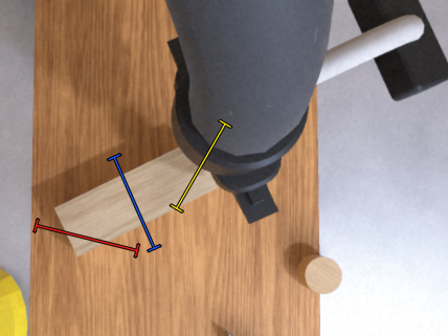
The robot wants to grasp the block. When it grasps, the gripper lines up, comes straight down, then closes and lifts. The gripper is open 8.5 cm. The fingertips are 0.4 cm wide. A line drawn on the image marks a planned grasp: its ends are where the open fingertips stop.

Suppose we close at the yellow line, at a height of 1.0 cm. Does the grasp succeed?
No
